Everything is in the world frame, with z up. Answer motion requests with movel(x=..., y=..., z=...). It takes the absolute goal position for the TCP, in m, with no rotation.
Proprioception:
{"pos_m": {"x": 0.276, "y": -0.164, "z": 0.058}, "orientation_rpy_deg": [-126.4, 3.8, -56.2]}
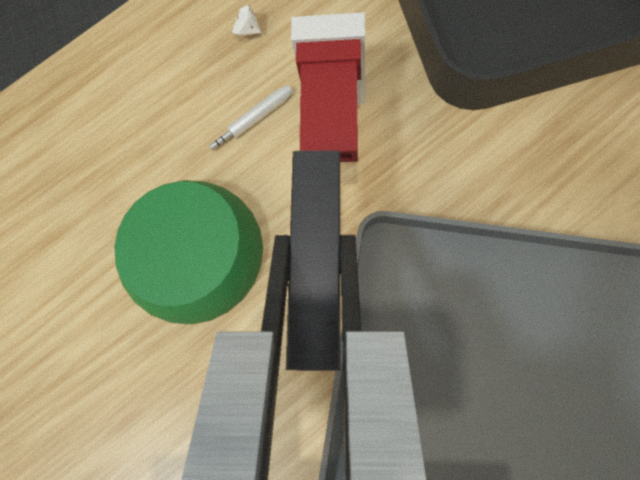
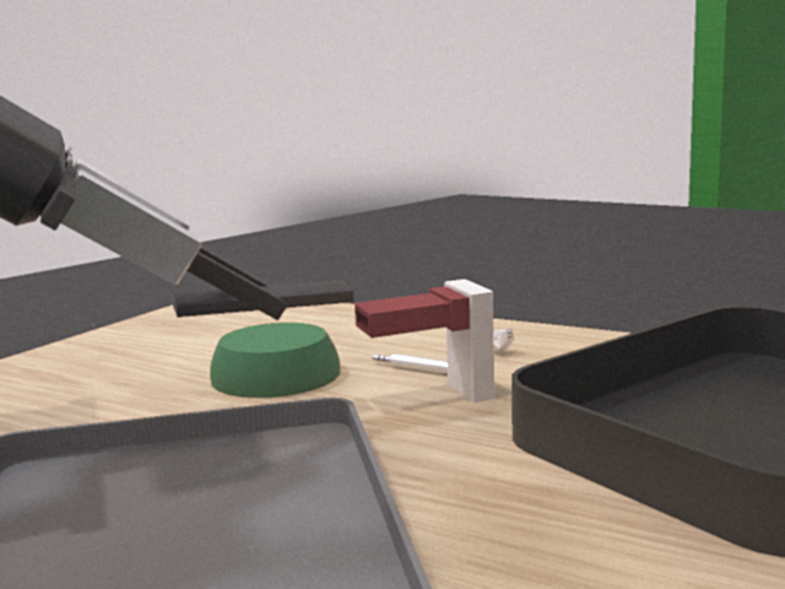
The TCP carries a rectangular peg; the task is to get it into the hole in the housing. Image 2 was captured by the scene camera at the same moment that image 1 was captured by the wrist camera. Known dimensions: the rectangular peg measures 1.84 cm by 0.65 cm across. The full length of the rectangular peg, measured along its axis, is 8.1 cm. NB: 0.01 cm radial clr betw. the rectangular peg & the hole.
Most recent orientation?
[-126.4, 3.8, -56.2]
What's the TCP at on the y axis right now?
-0.164
